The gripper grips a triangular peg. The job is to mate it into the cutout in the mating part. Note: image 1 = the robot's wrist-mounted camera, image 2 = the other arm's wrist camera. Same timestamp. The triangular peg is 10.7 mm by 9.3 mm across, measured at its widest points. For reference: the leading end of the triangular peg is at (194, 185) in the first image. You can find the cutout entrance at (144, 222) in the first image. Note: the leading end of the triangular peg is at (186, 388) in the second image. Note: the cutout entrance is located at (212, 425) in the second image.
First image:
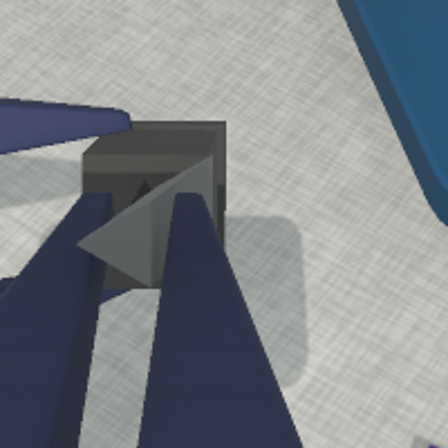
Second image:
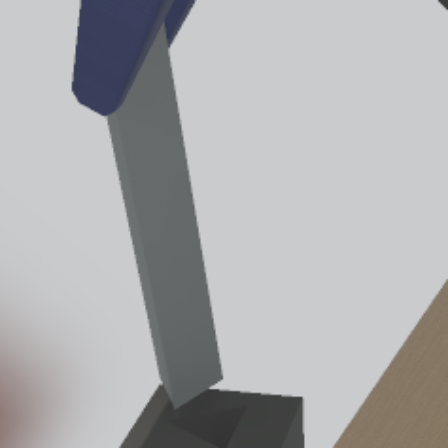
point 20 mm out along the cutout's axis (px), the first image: (131, 247)
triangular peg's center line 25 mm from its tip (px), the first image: (175, 202)
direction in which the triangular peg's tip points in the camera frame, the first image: [0.05, -0.08, 1.00]
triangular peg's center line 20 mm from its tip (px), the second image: (164, 272)
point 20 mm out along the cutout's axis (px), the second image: (202, 304)
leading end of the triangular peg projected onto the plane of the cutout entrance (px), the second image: (186, 393)
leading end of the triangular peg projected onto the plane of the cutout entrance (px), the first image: (194, 184)
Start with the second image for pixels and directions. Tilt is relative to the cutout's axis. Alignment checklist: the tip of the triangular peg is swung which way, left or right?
right
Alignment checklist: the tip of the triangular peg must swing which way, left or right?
left
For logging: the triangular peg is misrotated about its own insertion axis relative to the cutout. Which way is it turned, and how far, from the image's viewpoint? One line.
clockwise 29 degrees
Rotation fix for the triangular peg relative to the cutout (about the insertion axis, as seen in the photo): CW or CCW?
CCW
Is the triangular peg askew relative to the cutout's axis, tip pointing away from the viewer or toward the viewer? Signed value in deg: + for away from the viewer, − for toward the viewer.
1
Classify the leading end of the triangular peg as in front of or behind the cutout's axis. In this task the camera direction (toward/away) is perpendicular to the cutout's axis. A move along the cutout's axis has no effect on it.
behind
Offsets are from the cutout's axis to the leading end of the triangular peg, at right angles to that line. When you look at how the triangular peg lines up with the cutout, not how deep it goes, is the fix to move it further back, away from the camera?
No
